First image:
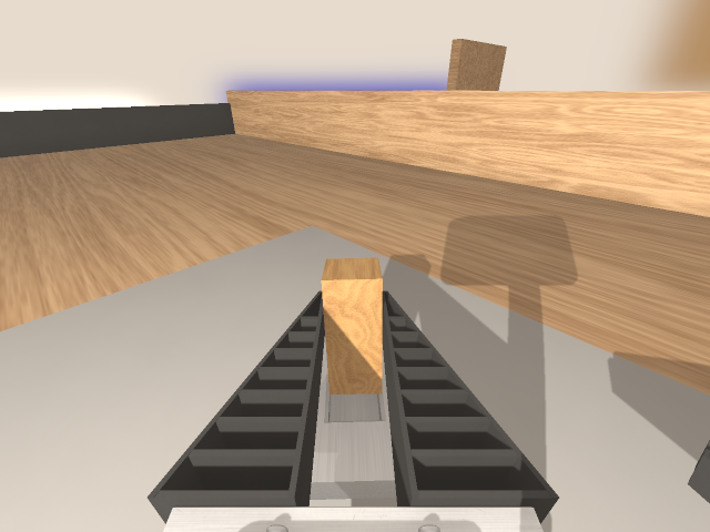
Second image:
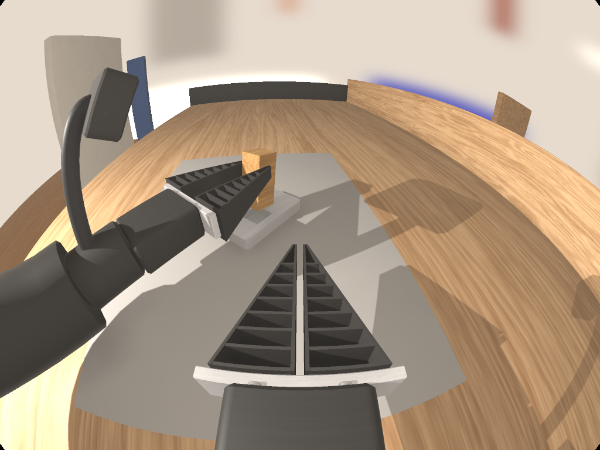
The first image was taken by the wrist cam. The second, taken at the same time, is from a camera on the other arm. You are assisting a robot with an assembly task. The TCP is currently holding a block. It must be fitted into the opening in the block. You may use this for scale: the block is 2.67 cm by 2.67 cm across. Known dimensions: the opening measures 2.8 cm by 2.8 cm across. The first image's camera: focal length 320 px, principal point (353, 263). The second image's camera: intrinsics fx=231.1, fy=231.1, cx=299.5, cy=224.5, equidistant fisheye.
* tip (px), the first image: (355, 376)
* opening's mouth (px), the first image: (354, 395)
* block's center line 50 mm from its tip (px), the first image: (352, 294)
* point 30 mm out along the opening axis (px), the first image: (353, 356)
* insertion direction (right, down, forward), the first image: [0.01, 0.88, 0.48]
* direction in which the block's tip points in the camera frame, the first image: [0.03, 0.93, 0.37]
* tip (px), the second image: (257, 203)
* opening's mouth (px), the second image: (256, 213)
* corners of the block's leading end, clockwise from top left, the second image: (242, 203), (257, 197), (273, 204), (258, 211)
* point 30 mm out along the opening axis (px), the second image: (254, 191)
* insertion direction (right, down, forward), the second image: [-0.04, 0.79, 0.61]
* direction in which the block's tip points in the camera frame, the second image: [-0.10, 0.85, 0.51]
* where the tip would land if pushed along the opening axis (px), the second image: (258, 212)
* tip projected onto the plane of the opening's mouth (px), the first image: (355, 391)

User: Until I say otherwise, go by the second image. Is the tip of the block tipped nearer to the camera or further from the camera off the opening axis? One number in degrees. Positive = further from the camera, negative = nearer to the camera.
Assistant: -6

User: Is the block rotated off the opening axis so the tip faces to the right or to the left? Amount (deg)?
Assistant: left, 4°

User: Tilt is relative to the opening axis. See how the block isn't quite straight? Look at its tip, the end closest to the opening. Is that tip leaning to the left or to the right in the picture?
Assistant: Left

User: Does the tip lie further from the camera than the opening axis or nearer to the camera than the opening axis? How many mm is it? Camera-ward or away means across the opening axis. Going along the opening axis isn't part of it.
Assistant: further, 1.5 mm

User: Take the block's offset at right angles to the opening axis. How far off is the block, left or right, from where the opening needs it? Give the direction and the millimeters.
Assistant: 2.7 mm right

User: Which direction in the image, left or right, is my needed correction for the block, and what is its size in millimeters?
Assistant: Left, 2.7 mm
